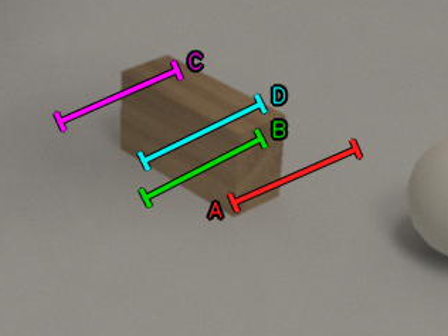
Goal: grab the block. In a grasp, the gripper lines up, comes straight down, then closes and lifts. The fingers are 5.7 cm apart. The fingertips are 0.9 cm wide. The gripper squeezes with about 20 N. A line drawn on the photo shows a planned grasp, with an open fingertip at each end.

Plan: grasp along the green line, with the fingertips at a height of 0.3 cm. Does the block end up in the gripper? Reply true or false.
true
